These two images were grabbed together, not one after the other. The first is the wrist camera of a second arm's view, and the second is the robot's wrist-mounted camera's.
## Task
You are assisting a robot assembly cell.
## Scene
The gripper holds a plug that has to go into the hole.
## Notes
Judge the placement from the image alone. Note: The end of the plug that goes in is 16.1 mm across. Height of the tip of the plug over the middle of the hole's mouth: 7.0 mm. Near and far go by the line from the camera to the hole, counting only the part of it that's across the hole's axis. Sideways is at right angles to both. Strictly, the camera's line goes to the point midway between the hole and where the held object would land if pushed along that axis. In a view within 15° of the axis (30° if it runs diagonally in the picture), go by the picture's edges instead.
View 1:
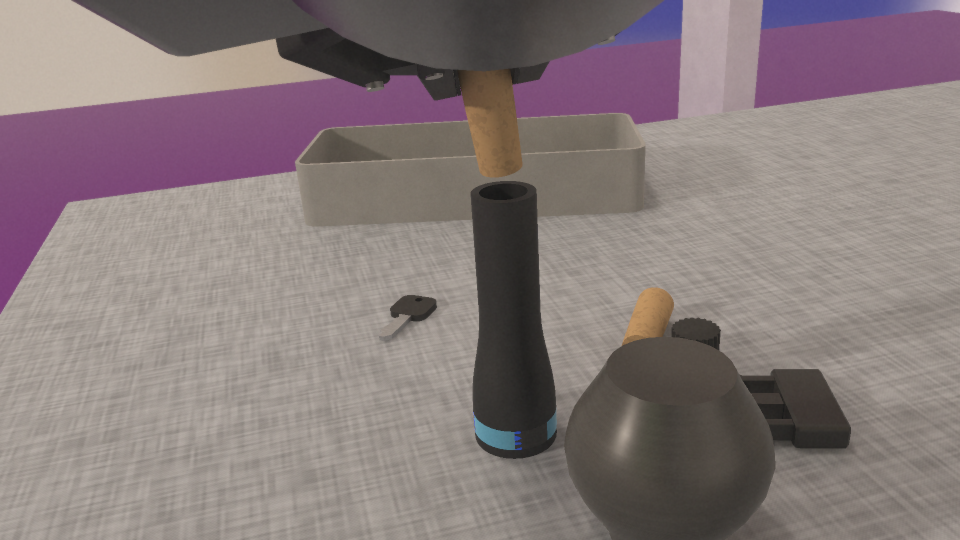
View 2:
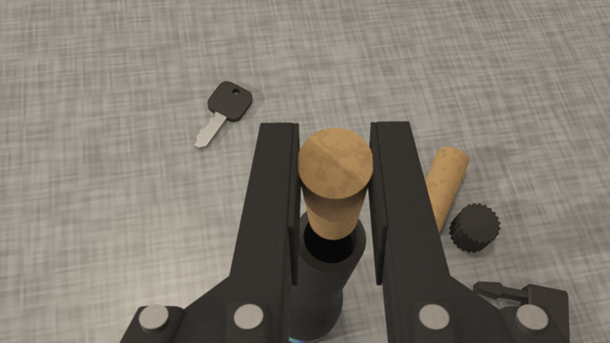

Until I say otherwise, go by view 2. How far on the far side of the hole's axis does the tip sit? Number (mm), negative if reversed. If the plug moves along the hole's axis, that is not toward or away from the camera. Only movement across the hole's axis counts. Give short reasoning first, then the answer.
View 2: tip at (333, 215), hole at (330, 237)
View 1: tip at (501, 167), hole at (503, 191)
Let g be the gap along the axis, d the offset away from view 2's camera, and s the offset to the right in view 2
s ≈ -1.5 mm
In view 2 it looks 6.3 mm out along the axis: 0.36 g + 0.93 d + 0.01 s = 6.3
In view 1 it looks 8.0 mm out along the axis: 0.94 g + 0.32 d - 0.09 s = 8.0
Solving: g = 7.0 mm, d = 4.1 mm
Answer: 4.1
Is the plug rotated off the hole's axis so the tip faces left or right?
right
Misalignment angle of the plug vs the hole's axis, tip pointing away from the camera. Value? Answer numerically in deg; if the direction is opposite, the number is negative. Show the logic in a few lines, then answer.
Tip at (333, 215)
30 mm back along its center line: (334, 182)
If it were straight, that would be at (349, 170)
The difference has a component of 15.8 px closer to the camera
At about 3.59 px/mm, that's 15.8 / 3.59 = 4.4 mm
Its rear end leans asin(4.4 / 30) = 8° that way, so its tip points farther from the camera
Answer: 8
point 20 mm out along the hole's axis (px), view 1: (500, 133)
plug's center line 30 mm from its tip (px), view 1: (485, 81)
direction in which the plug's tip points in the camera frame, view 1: [0.18, 0.84, 0.52]
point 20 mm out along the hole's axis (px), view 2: (339, 212)
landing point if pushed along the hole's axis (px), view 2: (330, 224)
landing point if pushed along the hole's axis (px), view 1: (502, 187)
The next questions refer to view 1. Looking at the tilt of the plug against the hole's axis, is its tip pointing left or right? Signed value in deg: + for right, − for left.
7
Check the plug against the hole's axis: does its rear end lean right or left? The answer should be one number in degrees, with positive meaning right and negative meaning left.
-7
